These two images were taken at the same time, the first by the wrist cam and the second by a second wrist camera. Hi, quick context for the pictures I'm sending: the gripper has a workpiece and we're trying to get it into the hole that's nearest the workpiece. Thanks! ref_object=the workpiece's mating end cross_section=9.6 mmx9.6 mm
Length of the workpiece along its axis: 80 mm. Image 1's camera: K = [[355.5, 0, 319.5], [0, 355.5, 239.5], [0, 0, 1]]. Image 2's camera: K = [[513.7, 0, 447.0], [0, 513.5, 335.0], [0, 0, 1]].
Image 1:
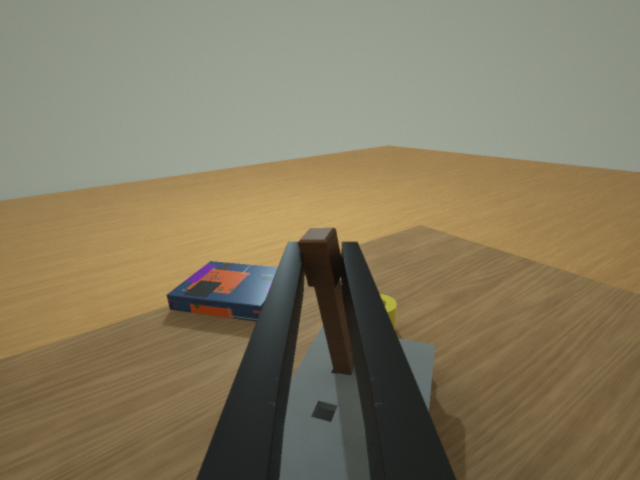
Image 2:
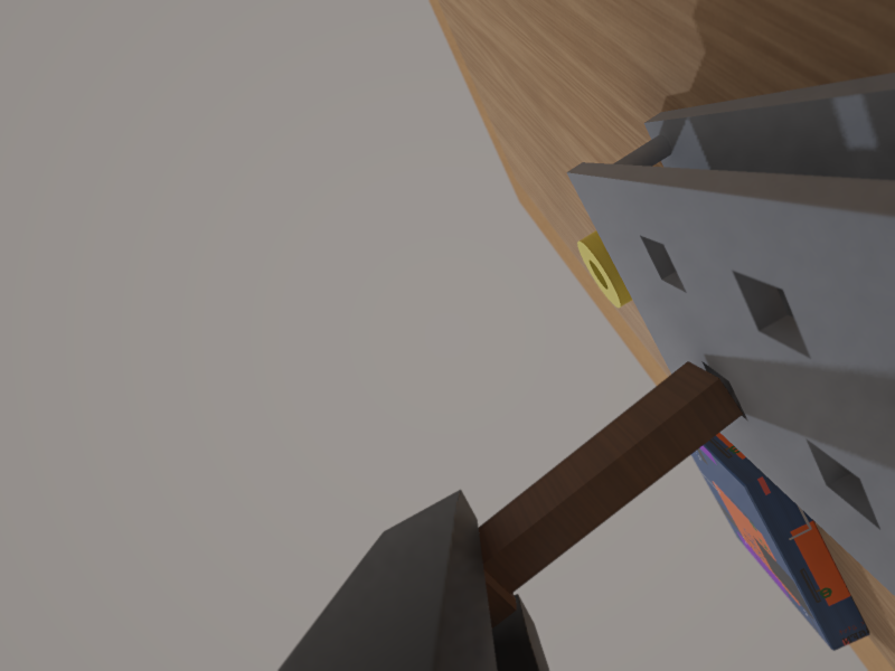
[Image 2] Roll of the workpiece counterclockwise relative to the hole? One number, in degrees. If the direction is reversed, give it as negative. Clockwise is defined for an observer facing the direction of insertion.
-1
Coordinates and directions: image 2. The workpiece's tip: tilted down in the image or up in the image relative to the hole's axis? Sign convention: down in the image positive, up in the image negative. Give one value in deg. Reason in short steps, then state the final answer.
Tip at x=715, y=386
50 mm back along its center line: x=512, y=545
If it were straight, that would be at x=491, y=508
The difference has a component of 42.2 px down in the image
At about 5.29 px/mm, that's 42.2 / 5.29 = 8.0 mm
Its tail end leans asin(8.0 / 50) = 9° that way, so its tip points up in the image
So: -9
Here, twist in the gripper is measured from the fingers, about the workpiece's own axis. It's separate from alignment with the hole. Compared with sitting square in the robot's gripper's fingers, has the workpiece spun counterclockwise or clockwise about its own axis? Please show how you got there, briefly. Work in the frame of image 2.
Across its tip, its midline runs from x=703, y=368 to x=726, y=403
Square in the fingers, that would run from x=698, y=367 to x=731, y=405
So it's rolled about 20° clockwise
So: clockwise
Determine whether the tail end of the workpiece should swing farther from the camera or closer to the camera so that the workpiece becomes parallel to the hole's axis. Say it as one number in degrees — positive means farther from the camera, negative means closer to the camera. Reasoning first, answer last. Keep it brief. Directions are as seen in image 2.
If it were straight, the workpiece would be seen about 77° from end-on
It's seen about 76° from end-on
Its tail end leans 77 - 76 = 1° closer to the camera, so its tip points farther from the camera
So: 1
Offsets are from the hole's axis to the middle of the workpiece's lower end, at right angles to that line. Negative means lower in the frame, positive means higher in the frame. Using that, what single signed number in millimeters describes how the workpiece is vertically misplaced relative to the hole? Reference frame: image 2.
+1.4 mm
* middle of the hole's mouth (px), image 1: x=342, y=368
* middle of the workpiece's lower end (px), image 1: x=345, y=367
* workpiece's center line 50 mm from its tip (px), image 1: x=328, y=290
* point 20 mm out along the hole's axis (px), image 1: x=341, y=337
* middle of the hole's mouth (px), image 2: x=724, y=390
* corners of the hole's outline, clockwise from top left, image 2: x=701, y=360, x=729, y=381, x=748, y=421, x=719, y=397
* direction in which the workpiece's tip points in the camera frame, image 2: [0.77, -0.64, -0.07]
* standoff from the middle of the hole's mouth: 1.1 mm
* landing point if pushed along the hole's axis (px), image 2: x=720, y=383
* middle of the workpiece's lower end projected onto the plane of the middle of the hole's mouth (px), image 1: x=345, y=369
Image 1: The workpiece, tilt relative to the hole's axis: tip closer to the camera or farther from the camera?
farther
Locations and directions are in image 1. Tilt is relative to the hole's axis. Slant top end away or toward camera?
away
